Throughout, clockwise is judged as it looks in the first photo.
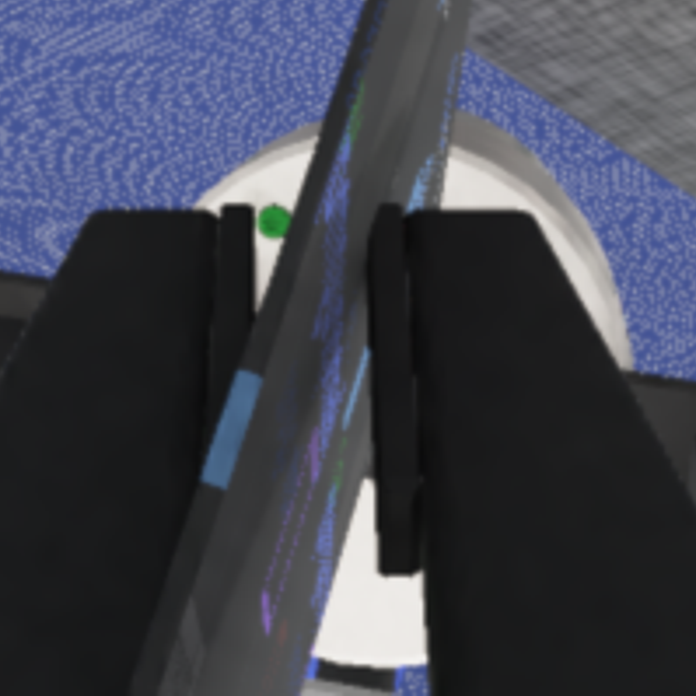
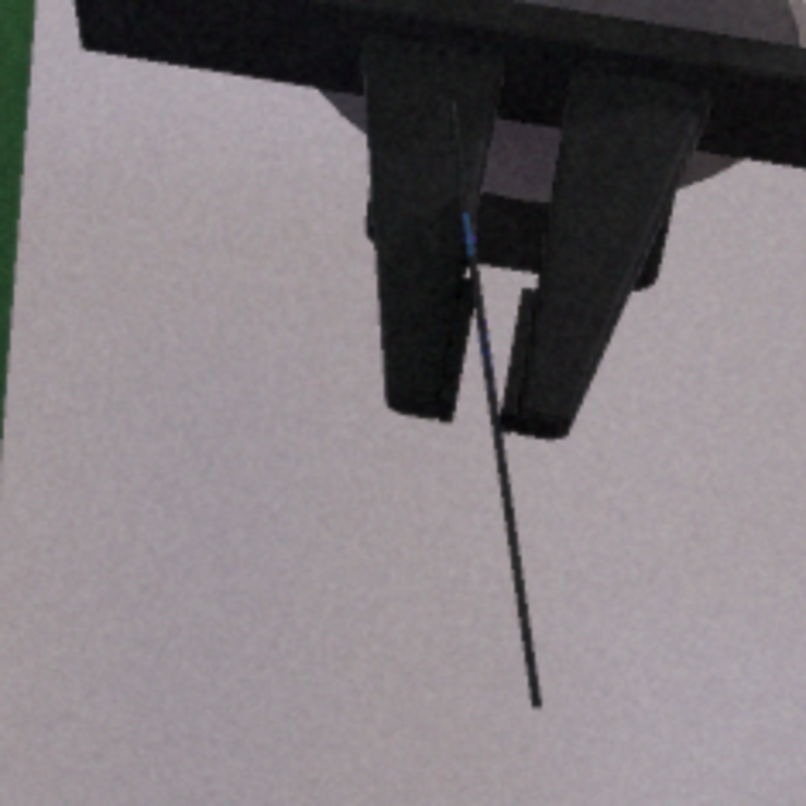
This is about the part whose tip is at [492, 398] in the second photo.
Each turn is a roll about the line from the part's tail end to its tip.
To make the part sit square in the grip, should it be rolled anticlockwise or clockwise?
Anticlockwise

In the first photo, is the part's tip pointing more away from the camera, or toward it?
Away

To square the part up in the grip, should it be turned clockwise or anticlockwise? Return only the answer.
Anticlockwise
